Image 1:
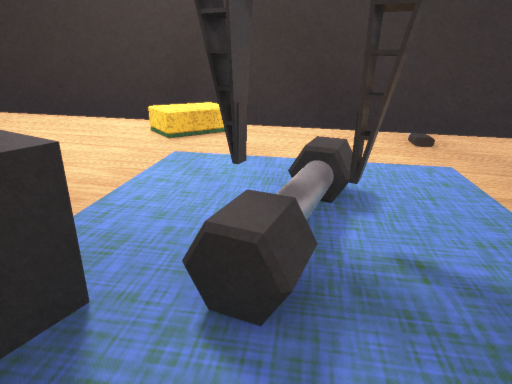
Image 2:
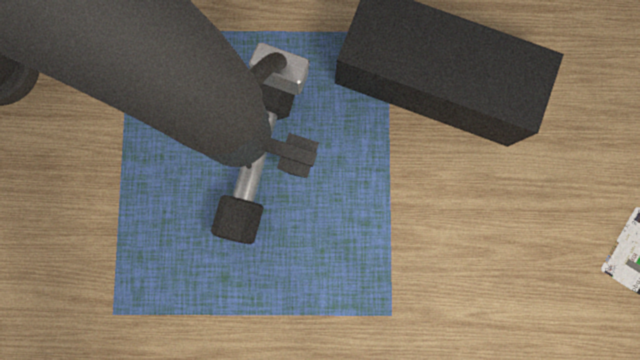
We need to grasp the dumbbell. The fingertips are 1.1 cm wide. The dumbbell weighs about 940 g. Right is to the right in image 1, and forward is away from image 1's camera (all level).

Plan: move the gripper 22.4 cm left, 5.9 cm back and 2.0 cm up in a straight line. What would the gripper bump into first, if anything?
The box
